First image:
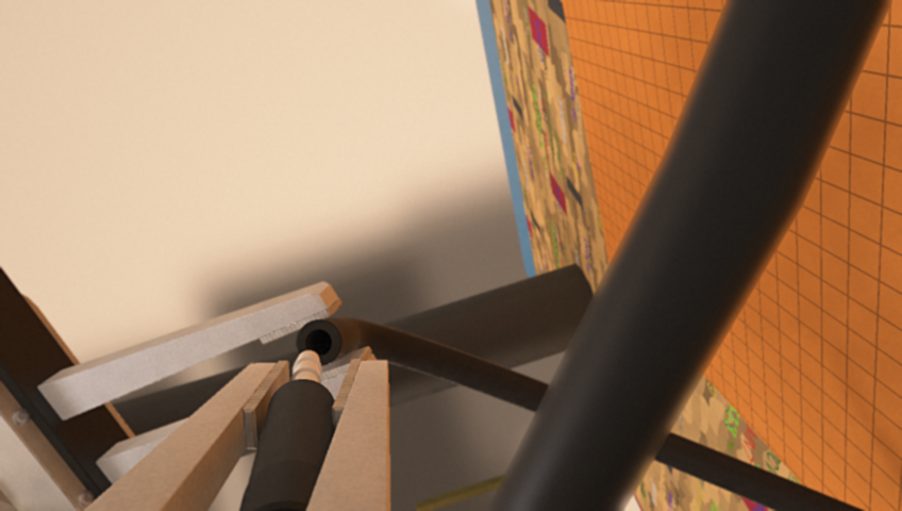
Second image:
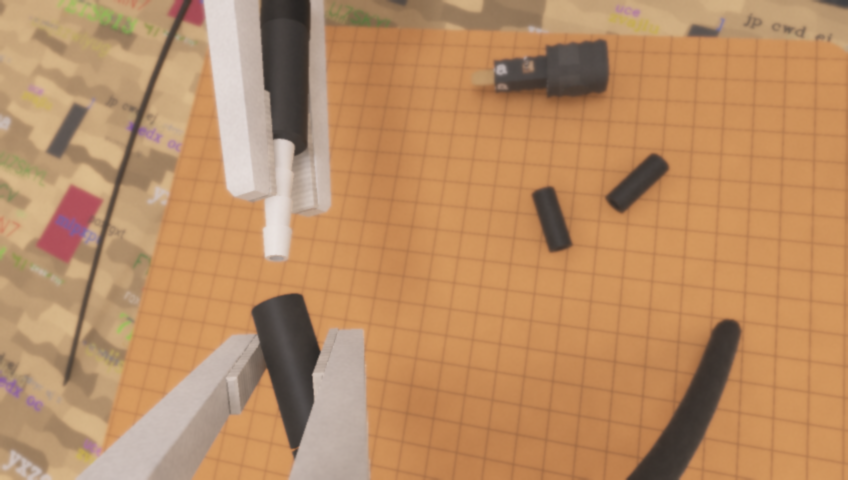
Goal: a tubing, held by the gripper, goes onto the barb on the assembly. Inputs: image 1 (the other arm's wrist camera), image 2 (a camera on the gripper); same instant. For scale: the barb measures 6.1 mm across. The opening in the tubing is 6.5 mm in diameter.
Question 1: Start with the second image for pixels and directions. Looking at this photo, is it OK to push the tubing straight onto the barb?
No. Swing the tubing's rear end 18° left, pivoting on its leading end. Move the tubing 0.002 m to the near side. Then guide it straight on.
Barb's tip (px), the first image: x=308, y=360
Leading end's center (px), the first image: x=318, y=342
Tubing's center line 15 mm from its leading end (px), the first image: x=331, y=339
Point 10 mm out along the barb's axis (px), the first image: x=310, y=347
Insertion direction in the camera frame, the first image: [0.17, 0.16, -0.97]
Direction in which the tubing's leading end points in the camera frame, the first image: [-0.03, -0.08, -1.00]
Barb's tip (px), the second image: x=276, y=258
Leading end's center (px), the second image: x=277, y=303
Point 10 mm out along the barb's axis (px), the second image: x=275, y=304
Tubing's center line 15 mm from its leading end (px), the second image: x=297, y=371
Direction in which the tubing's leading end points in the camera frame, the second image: [-0.35, -0.89, 0.28]
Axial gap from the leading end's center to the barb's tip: 0.009 m
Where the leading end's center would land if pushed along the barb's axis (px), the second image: x=278, y=261
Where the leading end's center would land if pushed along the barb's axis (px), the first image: x=317, y=354
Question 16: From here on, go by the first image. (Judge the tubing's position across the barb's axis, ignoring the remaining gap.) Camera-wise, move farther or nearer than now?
Farther
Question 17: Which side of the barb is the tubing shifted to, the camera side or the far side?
The camera side, 2 mm.
